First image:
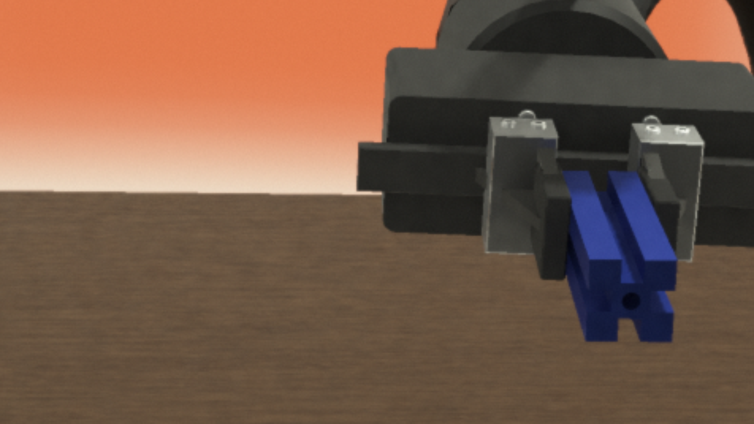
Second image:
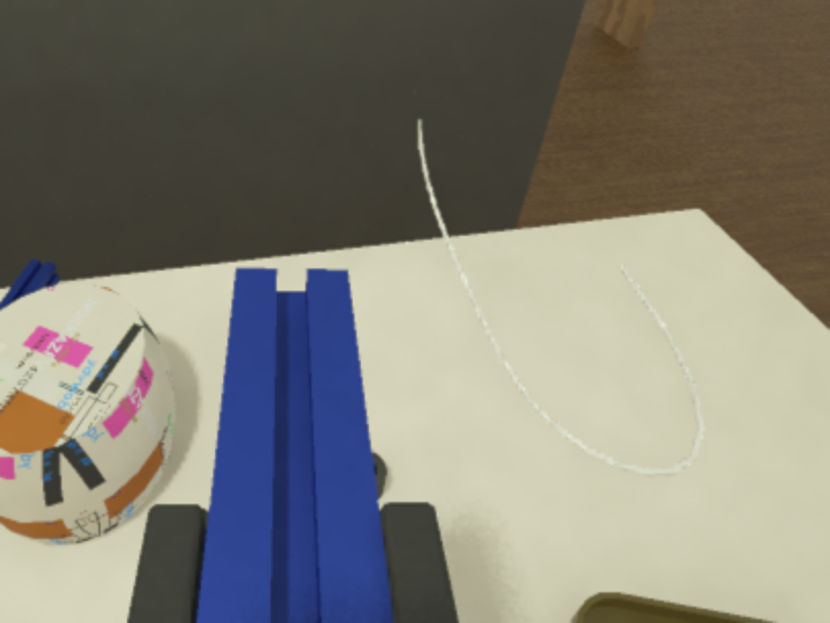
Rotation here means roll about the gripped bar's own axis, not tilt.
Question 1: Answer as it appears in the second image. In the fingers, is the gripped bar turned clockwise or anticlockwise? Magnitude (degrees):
clockwise, 1.9 degrees
